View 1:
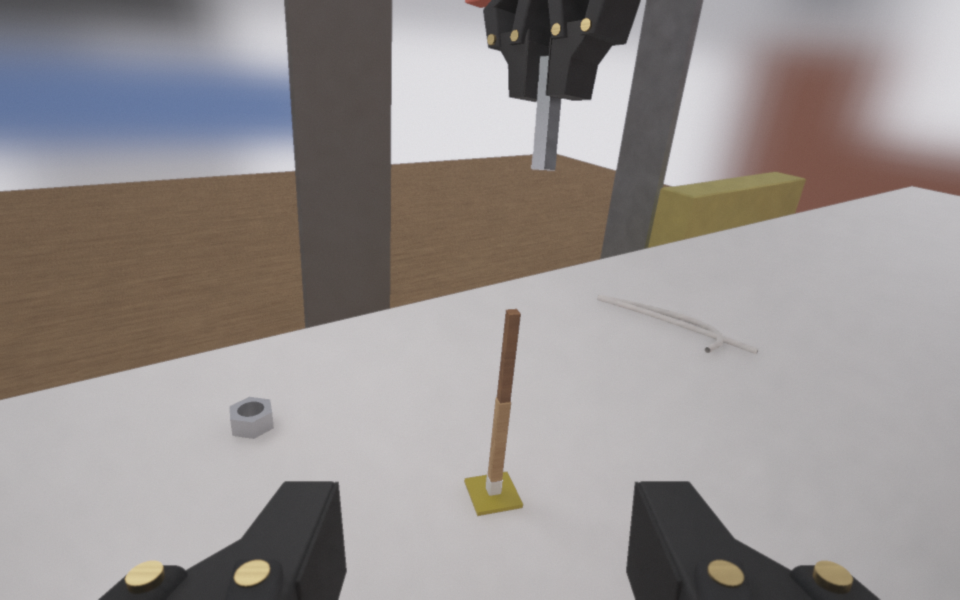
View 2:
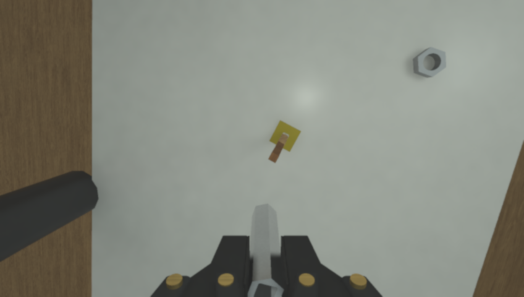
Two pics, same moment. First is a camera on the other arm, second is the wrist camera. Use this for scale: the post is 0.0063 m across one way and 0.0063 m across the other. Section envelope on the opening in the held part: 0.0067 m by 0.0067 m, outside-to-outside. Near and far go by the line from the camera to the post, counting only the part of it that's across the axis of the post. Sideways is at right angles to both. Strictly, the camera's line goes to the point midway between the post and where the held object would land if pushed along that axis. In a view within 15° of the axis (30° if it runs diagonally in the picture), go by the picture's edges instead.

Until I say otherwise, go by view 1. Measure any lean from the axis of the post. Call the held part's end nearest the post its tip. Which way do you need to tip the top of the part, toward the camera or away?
toward
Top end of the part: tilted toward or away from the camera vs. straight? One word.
away
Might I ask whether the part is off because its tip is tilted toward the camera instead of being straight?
Yes
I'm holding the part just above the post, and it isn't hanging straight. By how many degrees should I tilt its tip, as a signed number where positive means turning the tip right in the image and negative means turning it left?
-2°
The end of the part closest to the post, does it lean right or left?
It leans right.
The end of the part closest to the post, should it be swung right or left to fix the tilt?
It should be swung left.
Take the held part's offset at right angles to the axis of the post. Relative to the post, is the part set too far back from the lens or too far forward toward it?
Too far back from the lens, 12.9 mm.
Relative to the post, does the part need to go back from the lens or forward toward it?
Forward toward the lens, 12.9 mm.
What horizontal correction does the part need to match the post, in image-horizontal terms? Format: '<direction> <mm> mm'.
left 6.4 mm
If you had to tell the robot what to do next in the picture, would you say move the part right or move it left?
I'd say move it left.
